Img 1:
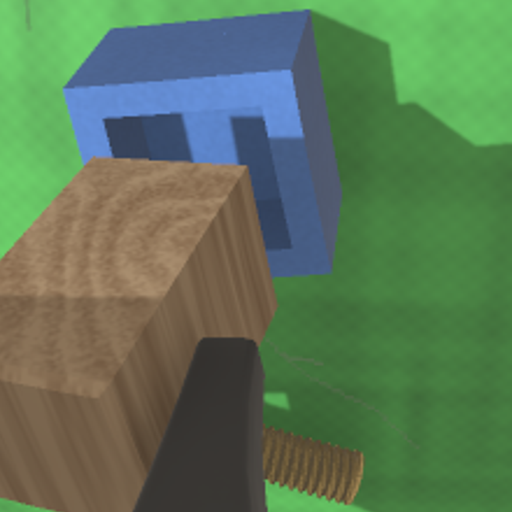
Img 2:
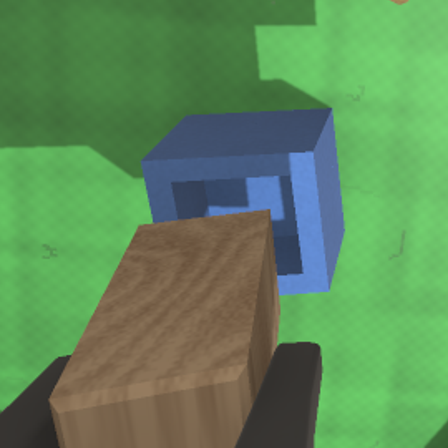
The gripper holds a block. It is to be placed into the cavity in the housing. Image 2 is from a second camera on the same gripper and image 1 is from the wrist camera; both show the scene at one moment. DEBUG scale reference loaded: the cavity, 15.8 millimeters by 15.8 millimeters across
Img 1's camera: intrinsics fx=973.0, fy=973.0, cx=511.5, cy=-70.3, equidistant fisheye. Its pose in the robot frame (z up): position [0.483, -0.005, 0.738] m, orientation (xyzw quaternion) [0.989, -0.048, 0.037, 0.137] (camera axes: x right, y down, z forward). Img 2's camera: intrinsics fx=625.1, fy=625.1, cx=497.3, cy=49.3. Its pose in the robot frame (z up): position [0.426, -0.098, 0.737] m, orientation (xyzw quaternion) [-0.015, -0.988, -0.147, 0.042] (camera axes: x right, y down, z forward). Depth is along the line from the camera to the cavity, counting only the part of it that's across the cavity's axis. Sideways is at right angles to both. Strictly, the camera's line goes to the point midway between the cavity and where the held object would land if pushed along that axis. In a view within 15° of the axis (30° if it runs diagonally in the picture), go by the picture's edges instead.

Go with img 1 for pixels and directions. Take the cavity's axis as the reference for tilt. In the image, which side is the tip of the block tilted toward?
Right

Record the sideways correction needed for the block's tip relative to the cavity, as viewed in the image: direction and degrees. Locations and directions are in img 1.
Left, 8°

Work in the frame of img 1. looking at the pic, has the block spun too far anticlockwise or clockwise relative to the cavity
clockwise

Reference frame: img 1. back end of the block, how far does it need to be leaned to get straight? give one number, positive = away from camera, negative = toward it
-6°

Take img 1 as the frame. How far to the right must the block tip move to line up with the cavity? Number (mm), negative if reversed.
-1

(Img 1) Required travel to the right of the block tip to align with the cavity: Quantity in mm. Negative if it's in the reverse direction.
-1

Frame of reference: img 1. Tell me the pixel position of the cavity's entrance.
(197, 186)

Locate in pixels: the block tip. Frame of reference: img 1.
(188, 228)

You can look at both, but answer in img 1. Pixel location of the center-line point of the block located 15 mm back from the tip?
(119, 333)

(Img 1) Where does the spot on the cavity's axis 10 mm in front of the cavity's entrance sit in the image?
(175, 243)

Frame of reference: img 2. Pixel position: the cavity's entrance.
(239, 229)

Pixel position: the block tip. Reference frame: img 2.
(214, 265)

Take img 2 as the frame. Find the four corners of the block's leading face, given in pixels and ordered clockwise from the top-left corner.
(148, 226), (264, 212), (274, 301), (163, 319)

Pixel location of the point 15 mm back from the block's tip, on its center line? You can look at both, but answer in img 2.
(191, 348)

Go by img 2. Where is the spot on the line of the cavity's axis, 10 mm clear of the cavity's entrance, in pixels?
(214, 274)

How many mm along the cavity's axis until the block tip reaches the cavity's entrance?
8 mm

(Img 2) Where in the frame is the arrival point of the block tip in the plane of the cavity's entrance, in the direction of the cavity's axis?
(233, 230)

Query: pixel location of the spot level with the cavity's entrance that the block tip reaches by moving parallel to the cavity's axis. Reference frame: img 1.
(205, 184)

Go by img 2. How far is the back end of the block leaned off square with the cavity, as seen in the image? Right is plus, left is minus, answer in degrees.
8°

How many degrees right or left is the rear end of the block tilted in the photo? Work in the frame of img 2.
8° right.

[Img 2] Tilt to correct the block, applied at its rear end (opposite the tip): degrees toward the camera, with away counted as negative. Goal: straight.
-6°

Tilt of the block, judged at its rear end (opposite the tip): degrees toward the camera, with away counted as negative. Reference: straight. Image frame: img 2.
6°
